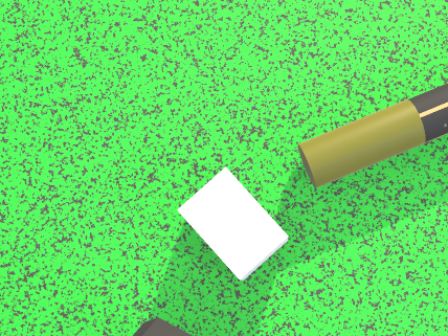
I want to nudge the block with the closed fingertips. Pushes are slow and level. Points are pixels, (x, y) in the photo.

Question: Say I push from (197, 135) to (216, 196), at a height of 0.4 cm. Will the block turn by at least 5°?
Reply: No
